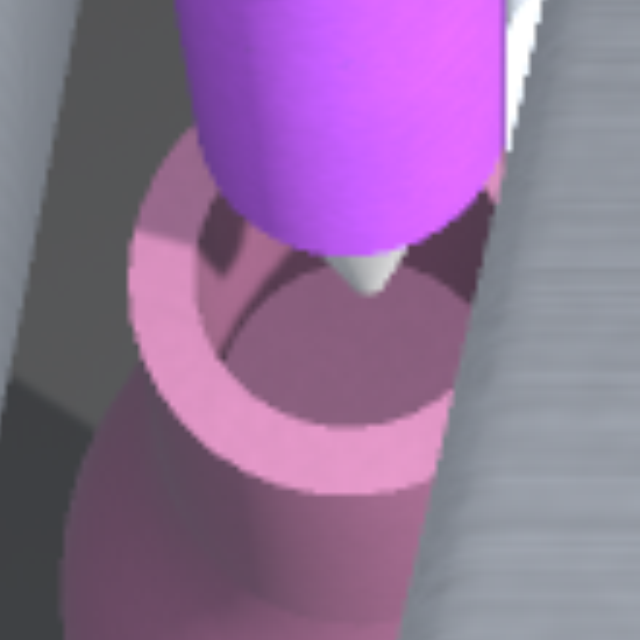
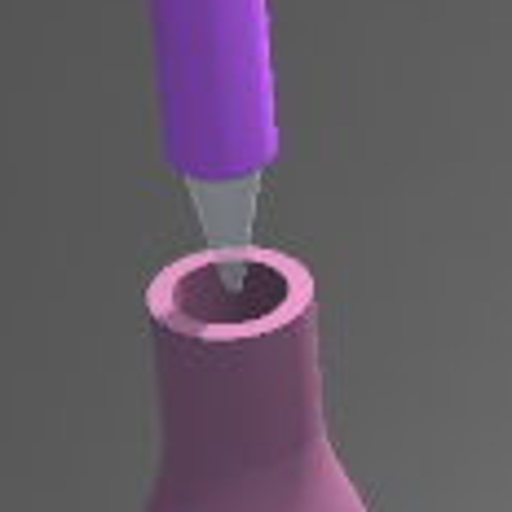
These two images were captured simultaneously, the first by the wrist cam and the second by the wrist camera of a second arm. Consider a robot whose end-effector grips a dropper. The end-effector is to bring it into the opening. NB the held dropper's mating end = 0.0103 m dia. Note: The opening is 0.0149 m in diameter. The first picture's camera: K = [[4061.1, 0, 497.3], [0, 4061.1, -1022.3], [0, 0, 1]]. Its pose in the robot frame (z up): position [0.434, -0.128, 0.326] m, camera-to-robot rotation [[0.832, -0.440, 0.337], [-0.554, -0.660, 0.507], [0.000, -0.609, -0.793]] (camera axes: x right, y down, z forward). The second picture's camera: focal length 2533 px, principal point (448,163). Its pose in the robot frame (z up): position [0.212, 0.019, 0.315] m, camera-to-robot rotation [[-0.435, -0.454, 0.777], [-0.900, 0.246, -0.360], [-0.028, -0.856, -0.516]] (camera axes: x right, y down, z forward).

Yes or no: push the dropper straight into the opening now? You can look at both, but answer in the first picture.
Yes. It's lined up and straight, so push it straight in.
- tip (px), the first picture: (367,272)
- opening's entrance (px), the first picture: (351,268)
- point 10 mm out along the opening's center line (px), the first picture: (345,189)
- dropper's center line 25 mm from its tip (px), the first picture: (348,61)
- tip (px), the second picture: (233,287)
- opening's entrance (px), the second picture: (230,291)
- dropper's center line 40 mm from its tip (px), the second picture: (208,11)
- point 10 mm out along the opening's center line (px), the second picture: (224,225)
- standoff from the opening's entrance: 0.2 mm
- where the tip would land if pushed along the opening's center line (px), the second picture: (233,288)
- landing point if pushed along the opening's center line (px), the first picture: (367,273)

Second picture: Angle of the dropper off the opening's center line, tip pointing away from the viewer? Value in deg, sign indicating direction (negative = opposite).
0

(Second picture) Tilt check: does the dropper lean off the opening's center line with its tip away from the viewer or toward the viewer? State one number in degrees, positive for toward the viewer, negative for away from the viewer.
0

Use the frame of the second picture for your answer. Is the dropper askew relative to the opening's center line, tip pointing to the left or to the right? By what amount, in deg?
0°

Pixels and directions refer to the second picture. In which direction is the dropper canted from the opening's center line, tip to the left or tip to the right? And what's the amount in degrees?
0°
